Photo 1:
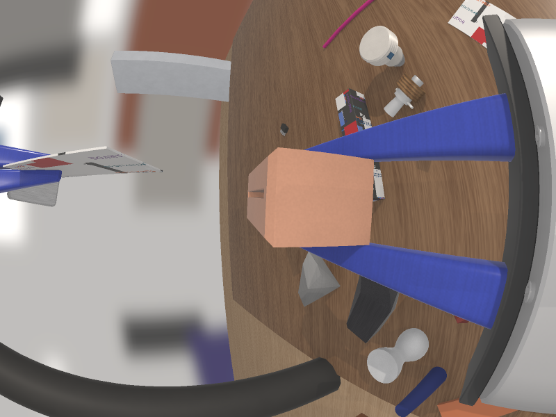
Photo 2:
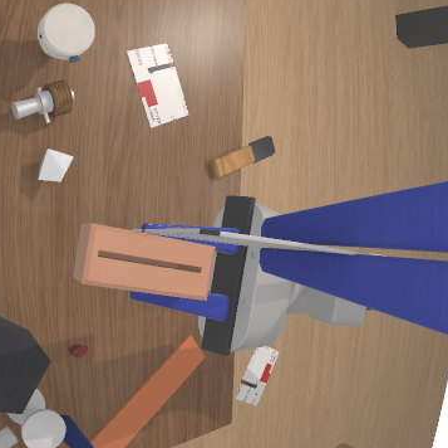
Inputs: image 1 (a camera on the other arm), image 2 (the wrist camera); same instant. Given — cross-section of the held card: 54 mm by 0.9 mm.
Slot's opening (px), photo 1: [253, 194]
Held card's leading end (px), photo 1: [140, 161]
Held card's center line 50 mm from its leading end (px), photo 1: [68, 167]
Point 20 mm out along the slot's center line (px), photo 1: [208, 192]
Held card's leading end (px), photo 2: [200, 238]
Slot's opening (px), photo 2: [152, 262]
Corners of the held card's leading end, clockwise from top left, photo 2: [136, 229], [259, 245], [259, 247], [135, 232]
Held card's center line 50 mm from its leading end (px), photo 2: [254, 243]
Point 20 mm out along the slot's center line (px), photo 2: [165, 265]
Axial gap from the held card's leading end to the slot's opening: 53.1 mm
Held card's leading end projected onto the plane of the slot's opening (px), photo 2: [156, 237]
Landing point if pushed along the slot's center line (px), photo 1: [255, 165]

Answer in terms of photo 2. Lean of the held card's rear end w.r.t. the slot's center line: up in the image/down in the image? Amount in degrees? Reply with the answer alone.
Down, 1.3 degrees

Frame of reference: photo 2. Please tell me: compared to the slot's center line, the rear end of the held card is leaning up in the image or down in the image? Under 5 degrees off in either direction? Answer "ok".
ok

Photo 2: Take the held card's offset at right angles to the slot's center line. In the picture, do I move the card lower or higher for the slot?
Move it lower in the picture.

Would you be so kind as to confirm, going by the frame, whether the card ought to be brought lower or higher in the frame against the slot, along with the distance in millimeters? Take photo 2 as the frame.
Lower, 12.9 mm

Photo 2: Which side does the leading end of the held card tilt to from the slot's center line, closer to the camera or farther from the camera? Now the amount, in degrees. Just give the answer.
Farther, 7.6 degrees

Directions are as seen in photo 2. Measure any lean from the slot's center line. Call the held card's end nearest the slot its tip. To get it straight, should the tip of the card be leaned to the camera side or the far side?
Lean it 7.6° to the camera side.

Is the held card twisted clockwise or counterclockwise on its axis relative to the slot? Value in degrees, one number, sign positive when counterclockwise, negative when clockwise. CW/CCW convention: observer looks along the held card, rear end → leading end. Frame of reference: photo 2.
3.4

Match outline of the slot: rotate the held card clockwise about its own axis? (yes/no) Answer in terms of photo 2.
Yes

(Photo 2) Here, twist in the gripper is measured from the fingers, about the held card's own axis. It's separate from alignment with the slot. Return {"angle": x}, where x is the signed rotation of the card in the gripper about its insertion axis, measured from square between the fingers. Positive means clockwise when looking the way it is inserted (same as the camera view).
{"angle": 3.9}
